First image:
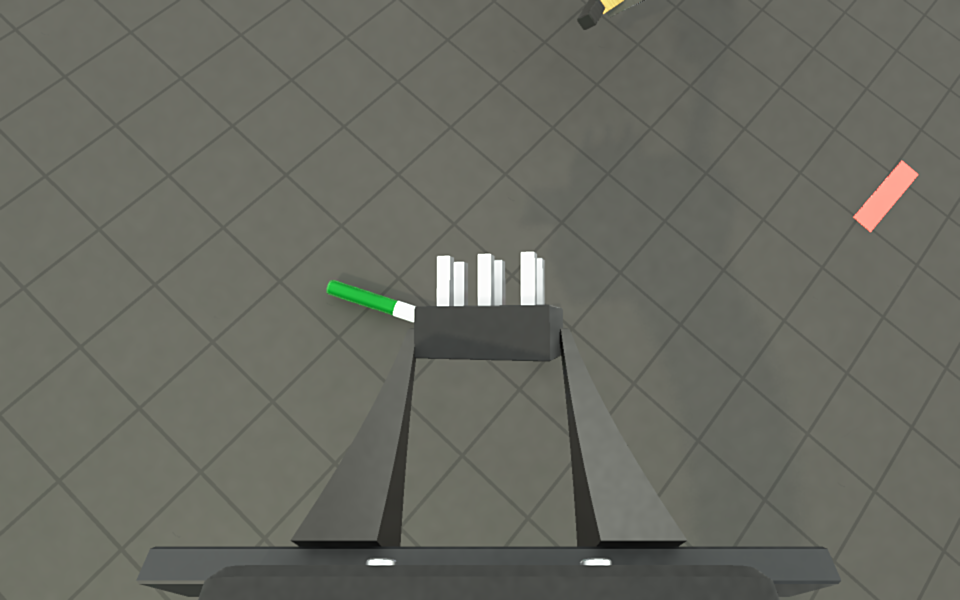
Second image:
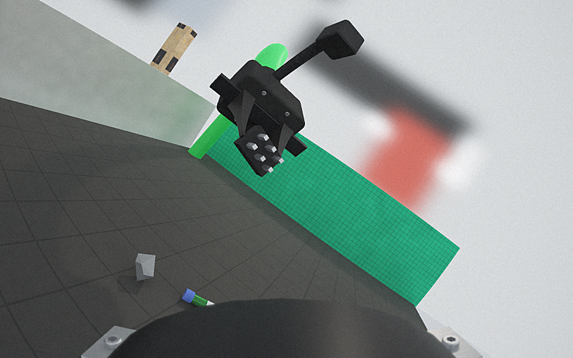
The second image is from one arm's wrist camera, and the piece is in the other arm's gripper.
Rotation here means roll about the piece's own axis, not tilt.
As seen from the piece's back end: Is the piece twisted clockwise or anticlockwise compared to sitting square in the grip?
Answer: Anticlockwise
